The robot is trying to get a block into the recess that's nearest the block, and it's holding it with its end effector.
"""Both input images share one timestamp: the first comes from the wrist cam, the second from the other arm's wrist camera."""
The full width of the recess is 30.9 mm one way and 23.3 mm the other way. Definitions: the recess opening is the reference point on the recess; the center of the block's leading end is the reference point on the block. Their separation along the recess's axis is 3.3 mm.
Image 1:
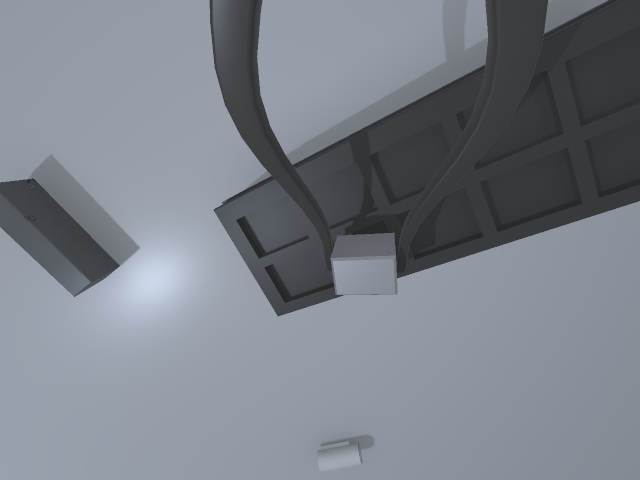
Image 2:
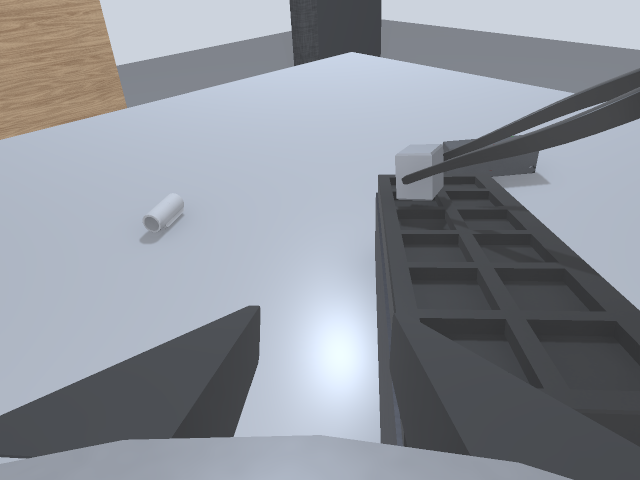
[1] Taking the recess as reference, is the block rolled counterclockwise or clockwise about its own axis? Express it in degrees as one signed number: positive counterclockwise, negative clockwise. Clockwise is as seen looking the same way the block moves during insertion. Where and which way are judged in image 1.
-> -20
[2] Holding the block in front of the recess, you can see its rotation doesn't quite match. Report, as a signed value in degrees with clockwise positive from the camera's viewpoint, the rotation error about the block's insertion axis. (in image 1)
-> +20 degrees
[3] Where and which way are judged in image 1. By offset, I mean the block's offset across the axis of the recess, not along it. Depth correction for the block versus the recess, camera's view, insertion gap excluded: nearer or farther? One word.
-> farther
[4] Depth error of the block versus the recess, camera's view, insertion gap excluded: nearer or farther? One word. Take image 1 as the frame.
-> nearer
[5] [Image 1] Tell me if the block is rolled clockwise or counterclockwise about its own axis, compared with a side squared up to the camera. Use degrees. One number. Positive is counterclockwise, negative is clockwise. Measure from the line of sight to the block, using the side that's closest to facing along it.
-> 10
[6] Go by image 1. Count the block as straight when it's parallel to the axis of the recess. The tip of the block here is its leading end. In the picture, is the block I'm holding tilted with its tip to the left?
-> Yes
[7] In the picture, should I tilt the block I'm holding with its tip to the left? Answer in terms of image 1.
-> No
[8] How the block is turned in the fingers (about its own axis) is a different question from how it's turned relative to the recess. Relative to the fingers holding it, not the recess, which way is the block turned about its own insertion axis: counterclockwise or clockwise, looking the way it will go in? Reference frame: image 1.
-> Counterclockwise
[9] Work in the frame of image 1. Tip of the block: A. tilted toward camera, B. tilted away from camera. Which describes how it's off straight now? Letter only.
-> A
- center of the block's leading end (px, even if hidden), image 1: x=366, y=250
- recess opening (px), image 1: x=362, y=253
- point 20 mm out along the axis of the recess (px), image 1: x=358, y=273
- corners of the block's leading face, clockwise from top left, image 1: x=339, y=236, x=392, y=233, x=393, y=265, x=343, y=266
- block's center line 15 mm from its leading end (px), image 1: x=365, y=267
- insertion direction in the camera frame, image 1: [0.22, -0.38, 0.90]
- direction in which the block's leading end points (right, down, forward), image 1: [0.18, -0.43, 0.89]
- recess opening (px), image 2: x=416, y=198
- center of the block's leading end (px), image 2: x=420, y=193
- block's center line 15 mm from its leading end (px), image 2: x=420, y=164
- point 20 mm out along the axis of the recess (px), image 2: x=417, y=160
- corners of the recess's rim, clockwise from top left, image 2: x=392, y=191, x=435, y=191, x=443, y=206, x=395, y=206
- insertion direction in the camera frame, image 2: [0.03, 0.94, 0.33]
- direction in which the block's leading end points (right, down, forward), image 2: [0.09, 0.94, 0.34]
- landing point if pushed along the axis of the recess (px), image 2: x=420, y=200
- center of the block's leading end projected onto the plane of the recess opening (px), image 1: x=367, y=248
